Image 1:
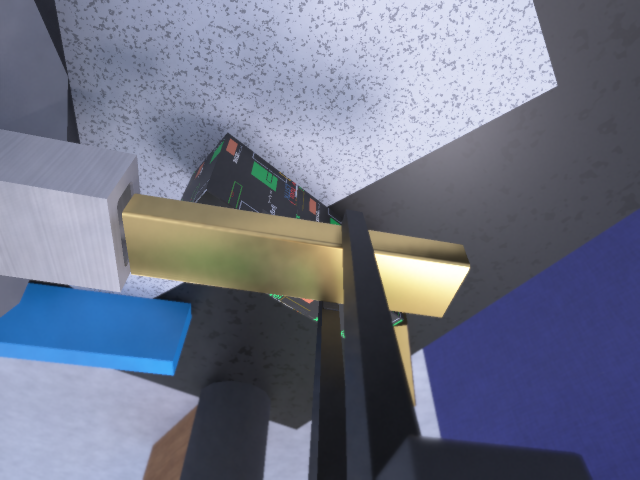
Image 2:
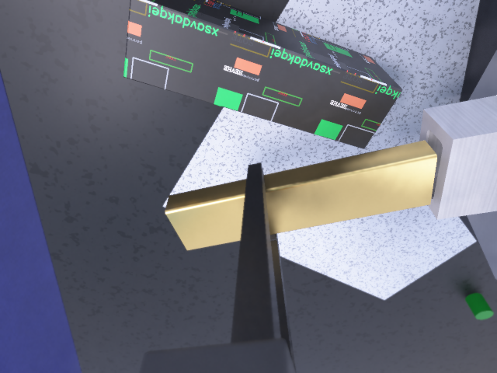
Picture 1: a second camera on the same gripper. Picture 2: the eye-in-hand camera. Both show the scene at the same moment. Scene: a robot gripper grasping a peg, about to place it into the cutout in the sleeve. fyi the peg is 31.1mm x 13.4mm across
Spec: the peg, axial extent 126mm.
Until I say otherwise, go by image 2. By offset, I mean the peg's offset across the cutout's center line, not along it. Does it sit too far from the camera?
No.

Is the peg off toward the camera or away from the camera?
toward the camera

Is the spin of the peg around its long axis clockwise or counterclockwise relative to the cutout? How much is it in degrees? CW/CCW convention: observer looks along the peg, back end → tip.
clockwise, 1 deg
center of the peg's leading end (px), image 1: [133, 235]
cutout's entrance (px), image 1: [128, 225]
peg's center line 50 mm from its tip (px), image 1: [265, 254]
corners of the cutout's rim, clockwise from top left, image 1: [131, 180], [137, 243], [125, 266], [117, 203]
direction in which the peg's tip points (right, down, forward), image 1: [-0.98, -0.15, -0.09]
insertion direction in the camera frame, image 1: [-0.98, -0.17, -0.13]
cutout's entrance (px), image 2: [430, 165]
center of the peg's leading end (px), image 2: [427, 173]
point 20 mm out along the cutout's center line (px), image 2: [387, 172]
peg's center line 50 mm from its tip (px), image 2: [322, 194]
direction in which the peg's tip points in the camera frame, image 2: [0.97, -0.21, -0.14]
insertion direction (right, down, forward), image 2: [0.98, -0.17, -0.13]
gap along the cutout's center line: 3.7 mm
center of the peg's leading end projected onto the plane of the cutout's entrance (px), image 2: [435, 172]
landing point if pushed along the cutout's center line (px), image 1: [123, 233]
